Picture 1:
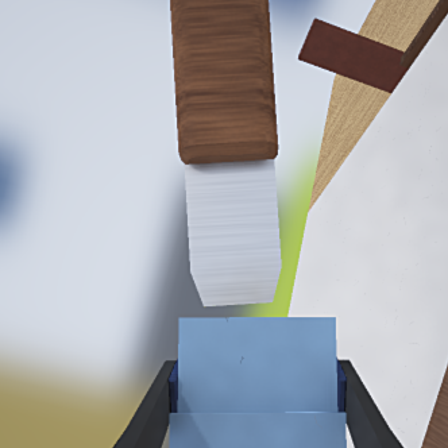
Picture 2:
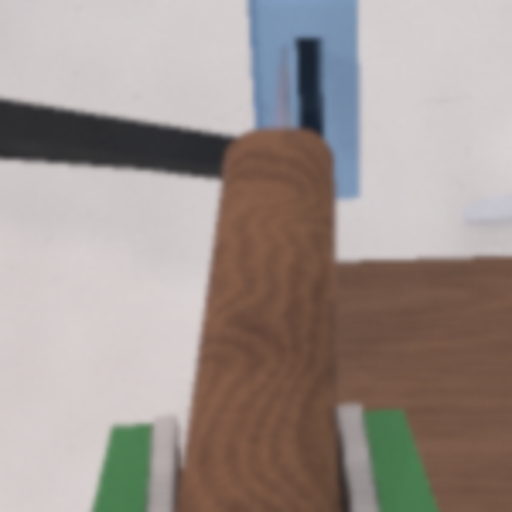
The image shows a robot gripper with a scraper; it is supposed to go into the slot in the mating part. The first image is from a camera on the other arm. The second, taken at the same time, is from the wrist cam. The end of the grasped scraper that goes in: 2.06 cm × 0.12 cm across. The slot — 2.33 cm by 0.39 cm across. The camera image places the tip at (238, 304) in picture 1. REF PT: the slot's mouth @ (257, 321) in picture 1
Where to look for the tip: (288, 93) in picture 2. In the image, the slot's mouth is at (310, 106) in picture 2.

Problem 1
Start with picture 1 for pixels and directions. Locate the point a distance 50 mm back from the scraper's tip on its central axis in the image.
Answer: (225, 89)
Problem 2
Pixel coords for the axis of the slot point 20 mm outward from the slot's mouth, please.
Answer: (257, 237)
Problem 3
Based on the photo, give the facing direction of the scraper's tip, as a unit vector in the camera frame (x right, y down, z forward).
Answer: [0.06, 1.00, -0.05]
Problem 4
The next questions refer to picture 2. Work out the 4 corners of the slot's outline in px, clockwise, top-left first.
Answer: (295, 38), (321, 36), (325, 170), (300, 171)
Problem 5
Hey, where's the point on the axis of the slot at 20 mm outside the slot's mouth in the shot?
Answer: (318, 174)
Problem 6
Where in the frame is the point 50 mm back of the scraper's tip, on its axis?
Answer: (277, 270)
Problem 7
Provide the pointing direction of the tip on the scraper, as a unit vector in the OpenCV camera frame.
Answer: [0.03, -0.47, 0.88]
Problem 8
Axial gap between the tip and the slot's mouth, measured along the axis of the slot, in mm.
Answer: 3 mm
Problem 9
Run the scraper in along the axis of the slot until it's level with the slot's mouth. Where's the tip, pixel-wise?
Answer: (287, 82)
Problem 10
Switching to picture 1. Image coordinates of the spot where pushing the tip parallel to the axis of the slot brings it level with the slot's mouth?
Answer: (238, 319)
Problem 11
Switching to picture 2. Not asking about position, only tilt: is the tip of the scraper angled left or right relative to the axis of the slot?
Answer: Right
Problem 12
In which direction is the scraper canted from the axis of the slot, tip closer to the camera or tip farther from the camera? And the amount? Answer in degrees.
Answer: Farther, 3.6°
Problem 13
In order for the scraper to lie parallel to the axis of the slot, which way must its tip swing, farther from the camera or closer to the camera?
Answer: Closer
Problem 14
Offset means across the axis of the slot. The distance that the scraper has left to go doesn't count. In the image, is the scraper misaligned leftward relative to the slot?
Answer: Yes
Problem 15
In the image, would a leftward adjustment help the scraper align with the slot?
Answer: No
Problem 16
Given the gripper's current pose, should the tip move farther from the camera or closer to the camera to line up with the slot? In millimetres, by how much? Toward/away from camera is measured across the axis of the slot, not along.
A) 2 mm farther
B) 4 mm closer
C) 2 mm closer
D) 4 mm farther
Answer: D
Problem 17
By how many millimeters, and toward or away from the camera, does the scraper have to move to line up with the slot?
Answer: 4 mm away from the camera.
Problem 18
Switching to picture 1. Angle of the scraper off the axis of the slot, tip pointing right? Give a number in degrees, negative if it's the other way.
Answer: 3.4
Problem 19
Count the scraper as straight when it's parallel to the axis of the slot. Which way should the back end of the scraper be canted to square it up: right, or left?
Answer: It should be canted right.
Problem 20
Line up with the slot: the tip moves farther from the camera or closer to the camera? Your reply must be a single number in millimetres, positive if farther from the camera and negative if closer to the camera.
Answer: 3
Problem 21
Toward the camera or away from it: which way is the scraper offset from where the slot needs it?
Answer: Toward
